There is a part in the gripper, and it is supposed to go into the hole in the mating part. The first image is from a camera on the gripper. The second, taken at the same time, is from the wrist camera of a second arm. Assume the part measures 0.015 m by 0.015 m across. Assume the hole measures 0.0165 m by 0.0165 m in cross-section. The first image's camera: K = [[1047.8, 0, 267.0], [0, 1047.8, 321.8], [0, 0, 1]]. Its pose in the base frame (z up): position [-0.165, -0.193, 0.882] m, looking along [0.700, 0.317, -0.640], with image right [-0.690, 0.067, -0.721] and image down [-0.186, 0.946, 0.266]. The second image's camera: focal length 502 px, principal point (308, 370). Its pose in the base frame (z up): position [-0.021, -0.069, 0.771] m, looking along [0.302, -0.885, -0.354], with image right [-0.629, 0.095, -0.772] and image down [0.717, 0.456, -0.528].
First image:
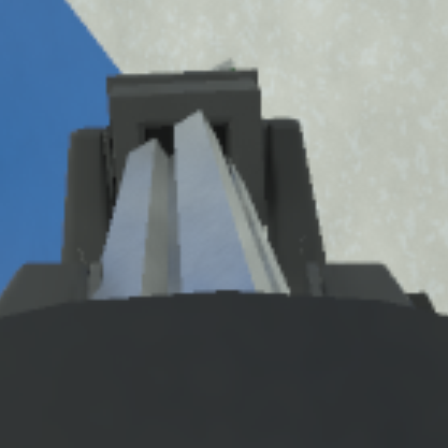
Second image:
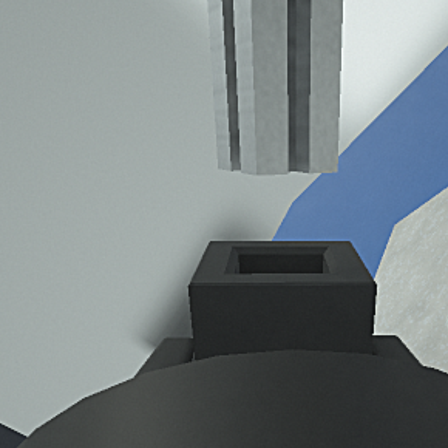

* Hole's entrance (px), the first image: (189, 168)
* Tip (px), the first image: (186, 167)
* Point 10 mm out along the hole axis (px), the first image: (191, 177)
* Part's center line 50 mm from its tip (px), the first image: (192, 222)
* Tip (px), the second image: (276, 170)
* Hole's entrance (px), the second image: (282, 258)
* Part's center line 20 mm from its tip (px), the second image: (274, 30)
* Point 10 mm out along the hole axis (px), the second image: (281, 200)
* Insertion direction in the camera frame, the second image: [-0.02, 0.89, 0.46]
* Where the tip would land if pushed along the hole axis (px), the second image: (277, 254)
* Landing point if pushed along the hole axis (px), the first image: (184, 155)
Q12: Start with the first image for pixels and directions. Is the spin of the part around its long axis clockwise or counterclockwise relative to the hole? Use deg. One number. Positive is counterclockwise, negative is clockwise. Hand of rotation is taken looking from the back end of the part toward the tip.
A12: 28
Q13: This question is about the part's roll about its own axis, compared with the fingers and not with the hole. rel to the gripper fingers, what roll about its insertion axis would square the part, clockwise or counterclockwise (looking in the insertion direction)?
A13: clockwise
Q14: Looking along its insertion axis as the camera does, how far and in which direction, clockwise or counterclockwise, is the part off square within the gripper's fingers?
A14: It's 31° counterclockwise off square in the fingers.
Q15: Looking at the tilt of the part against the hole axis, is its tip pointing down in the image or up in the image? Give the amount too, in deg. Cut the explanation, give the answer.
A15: Down, 1 degree
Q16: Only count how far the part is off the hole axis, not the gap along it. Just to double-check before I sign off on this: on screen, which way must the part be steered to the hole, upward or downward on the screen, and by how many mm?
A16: Downward, 2.7 mm
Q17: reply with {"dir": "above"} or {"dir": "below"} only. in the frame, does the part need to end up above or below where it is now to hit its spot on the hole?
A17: {"dir": "below"}
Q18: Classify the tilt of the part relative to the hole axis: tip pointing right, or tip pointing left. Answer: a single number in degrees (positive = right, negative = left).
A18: 0
